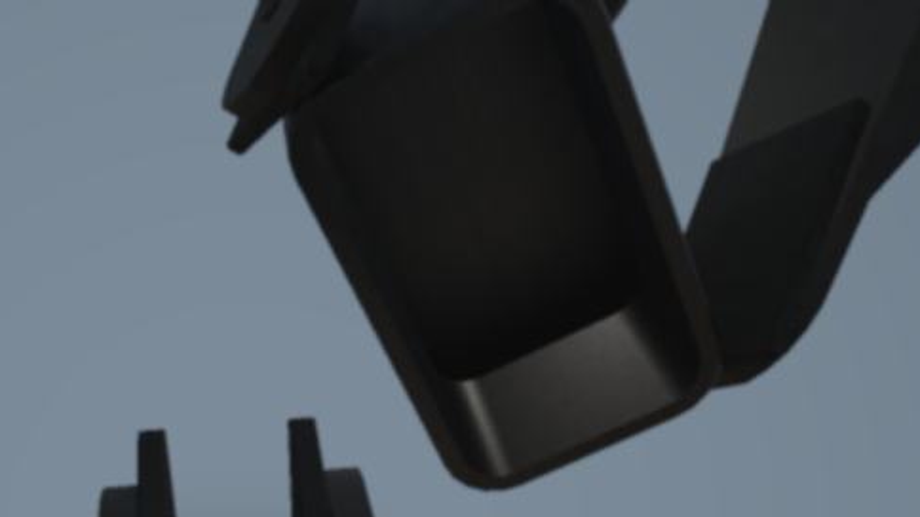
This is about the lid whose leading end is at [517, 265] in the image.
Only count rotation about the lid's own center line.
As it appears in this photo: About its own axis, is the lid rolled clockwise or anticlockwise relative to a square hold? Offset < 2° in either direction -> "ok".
Clockwise

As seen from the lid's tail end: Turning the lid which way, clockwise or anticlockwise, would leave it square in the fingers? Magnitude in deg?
31.5° clockwise

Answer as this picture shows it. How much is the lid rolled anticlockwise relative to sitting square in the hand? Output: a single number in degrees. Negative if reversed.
-31.5

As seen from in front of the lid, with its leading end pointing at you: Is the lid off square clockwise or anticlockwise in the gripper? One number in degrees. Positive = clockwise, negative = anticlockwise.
31.5
